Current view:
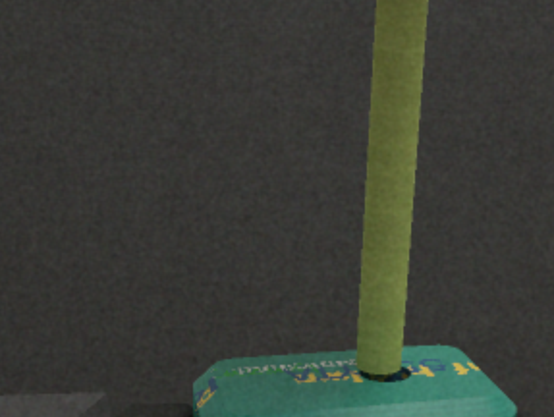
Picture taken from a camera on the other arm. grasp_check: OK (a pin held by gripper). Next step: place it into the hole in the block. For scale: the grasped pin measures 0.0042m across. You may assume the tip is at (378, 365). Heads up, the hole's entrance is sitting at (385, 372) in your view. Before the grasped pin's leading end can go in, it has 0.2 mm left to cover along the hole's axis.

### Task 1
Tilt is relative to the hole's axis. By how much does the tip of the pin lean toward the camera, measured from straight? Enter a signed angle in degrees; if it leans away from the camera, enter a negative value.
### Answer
-2°
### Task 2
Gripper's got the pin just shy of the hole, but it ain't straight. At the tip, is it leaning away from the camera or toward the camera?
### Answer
Away
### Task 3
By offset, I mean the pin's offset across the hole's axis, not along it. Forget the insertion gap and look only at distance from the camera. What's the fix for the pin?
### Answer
Move it toward the camera.
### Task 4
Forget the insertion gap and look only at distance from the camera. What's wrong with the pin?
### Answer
Too far from the camera.
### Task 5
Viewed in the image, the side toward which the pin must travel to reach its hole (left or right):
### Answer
Right
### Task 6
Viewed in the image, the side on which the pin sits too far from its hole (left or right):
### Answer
Left
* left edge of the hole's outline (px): (359, 372)
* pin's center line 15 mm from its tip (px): (388, 206)
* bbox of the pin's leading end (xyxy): [356, 357, 400, 374]
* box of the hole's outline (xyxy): [359, 363, 410, 382]
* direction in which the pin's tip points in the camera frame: [-0.07, 0.92, 0.37]
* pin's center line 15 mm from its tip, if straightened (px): (382, 205)
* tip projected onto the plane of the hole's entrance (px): (378, 368)
